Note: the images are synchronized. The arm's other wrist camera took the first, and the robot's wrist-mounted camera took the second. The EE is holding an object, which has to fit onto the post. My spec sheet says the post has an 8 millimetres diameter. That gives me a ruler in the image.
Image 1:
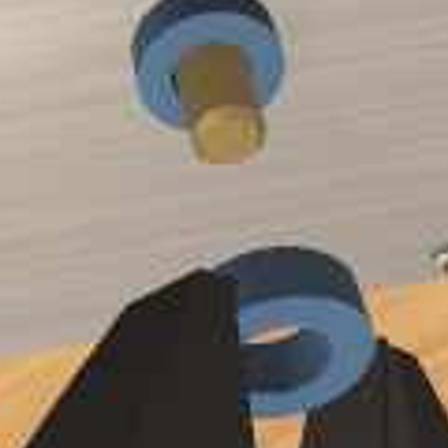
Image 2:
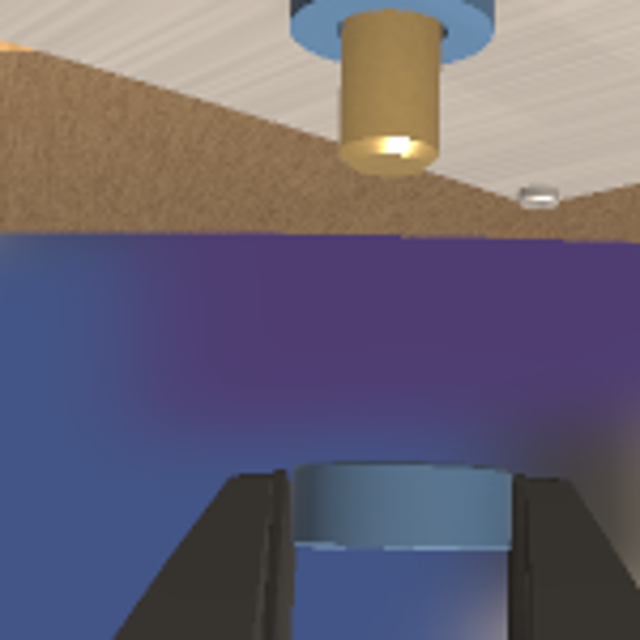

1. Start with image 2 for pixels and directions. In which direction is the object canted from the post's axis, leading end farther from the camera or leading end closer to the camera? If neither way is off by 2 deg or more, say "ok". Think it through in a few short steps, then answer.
If it were straight, the object would be seen about 86° from end-on
It's seen about 86° from end-on
Its rear end leans 86 - 86 = 0°
=> ok

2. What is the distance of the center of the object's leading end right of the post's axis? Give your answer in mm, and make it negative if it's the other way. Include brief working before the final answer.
Leading end at [401, 469], post at [388, 165]
Gap along the axis ≈ 23.9 mm
Pushed straight on, it lands at [407, 165]
Its miss has a component of 18.7 px right
Scale that way ≈ 12.72 px/mm
Offset = 18.7 / 12.72 = 1.5 mm
=> 1.5
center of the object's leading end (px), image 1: [267, 310]
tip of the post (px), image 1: [230, 141]
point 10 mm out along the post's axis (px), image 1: [248, 208]
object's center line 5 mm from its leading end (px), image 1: [279, 353]
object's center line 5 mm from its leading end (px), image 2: [400, 536]
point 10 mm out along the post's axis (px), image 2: [385, 289]
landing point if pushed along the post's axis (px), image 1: [219, 135]
